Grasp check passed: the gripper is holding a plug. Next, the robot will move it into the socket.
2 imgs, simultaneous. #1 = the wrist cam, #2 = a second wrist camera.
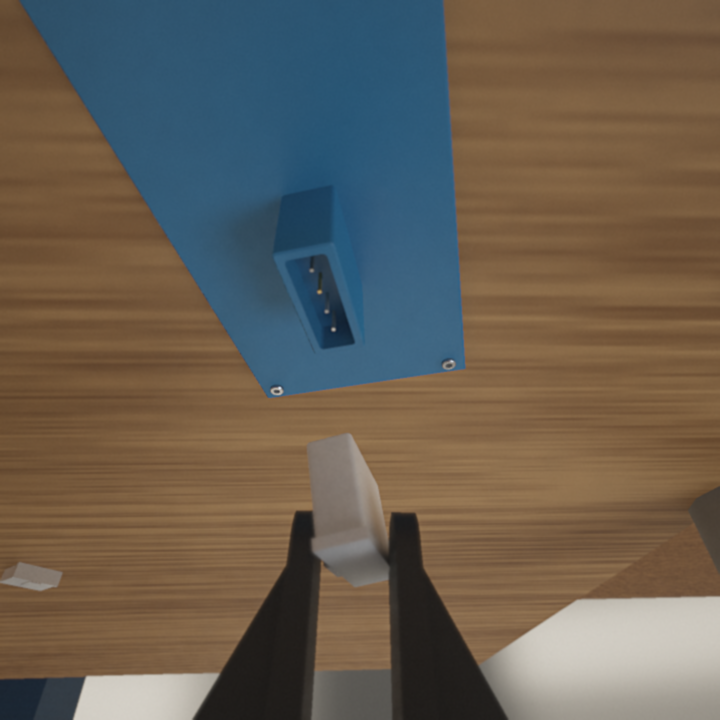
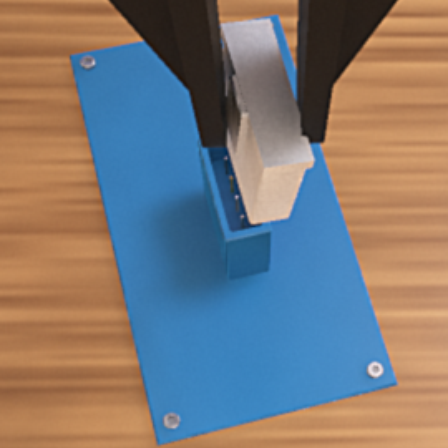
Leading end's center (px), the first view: (345, 466)
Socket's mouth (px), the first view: (323, 306)
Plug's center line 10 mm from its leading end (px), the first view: (352, 513)
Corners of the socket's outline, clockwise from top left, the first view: (283, 261), (326, 252), (356, 344), (320, 349)
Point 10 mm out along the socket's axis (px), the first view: (321, 339)
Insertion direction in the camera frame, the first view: [-0.02, -0.76, 0.65]
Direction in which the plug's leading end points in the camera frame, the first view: [-0.16, -0.77, 0.62]
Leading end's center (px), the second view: (252, 162)
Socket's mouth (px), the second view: (233, 183)
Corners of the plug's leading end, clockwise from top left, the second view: (215, 108), (254, 103), (289, 218), (250, 225)
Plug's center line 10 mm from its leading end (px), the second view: (259, 129)
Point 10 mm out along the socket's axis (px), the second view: (232, 158)
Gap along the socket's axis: 30.1 mm
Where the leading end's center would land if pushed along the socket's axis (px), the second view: (253, 240)
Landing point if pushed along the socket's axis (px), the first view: (345, 355)
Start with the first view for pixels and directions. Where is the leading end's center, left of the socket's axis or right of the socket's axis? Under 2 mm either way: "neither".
Right
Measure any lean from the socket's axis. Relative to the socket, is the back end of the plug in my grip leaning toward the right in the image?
Yes
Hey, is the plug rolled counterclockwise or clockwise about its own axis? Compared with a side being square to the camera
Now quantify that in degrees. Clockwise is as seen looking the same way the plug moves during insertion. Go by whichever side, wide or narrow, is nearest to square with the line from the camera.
11 degrees counterclockwise
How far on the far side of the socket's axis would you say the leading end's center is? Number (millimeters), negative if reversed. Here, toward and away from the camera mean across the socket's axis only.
16.4
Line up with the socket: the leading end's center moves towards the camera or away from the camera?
Towards
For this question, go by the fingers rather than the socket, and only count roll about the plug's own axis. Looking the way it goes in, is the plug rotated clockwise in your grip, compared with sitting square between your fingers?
No
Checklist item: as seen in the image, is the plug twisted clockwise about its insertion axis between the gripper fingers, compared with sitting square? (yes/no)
No
